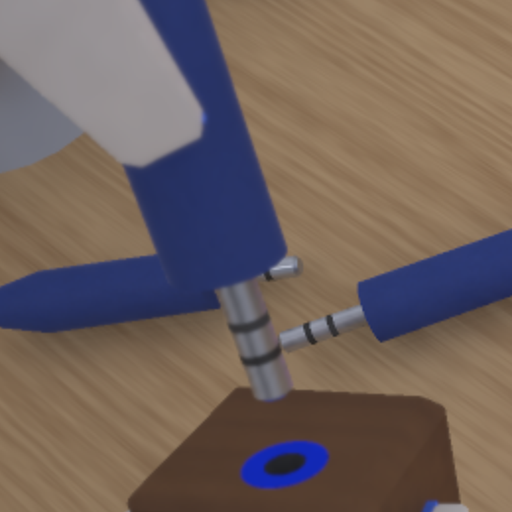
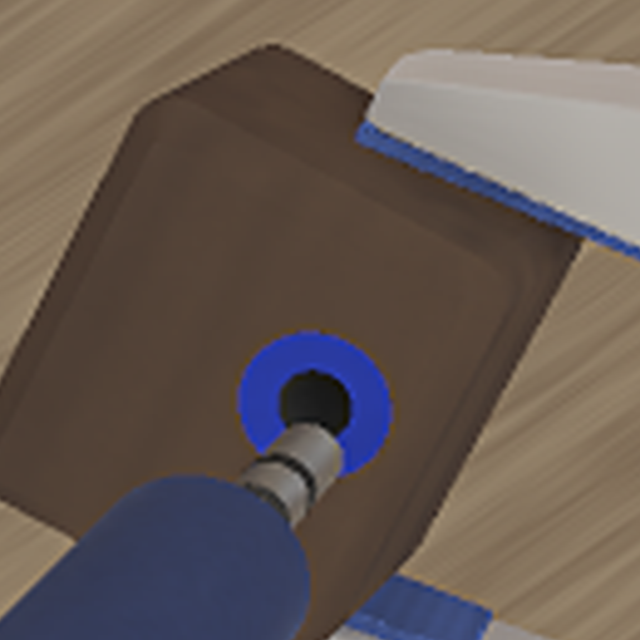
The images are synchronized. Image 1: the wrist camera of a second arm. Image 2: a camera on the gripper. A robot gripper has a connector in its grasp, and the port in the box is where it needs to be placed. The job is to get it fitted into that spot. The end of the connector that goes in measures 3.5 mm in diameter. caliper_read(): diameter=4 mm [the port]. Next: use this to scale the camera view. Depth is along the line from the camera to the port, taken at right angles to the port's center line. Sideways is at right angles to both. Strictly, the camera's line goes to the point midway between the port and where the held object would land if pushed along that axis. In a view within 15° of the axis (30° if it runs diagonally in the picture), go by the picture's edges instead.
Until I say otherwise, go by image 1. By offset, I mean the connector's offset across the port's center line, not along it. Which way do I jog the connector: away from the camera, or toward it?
away

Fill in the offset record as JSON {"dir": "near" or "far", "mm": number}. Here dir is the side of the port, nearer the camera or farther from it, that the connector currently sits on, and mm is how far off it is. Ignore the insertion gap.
{"dir": "near", "mm": 3.6}

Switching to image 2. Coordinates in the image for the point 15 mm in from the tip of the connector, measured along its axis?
[192, 585]

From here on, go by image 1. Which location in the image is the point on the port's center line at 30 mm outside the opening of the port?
[220, 183]

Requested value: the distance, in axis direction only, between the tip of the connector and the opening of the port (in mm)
10.0 mm

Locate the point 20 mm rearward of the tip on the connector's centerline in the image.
[206, 201]

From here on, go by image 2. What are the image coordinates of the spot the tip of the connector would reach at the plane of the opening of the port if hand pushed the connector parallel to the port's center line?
[381, 393]

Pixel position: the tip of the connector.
[311, 452]

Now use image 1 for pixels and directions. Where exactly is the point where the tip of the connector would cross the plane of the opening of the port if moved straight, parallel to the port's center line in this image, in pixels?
[295, 481]

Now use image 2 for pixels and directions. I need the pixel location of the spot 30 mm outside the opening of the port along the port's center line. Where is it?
[63, 610]

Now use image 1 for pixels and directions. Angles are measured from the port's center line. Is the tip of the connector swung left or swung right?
It's swung right.

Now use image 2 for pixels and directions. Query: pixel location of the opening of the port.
[315, 405]

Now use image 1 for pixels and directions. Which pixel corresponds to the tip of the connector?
[275, 394]

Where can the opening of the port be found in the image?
[285, 464]

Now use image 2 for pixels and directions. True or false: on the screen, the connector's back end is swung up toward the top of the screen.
False

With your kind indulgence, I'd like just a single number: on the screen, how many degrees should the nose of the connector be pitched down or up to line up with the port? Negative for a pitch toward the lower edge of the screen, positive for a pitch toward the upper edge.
-6°
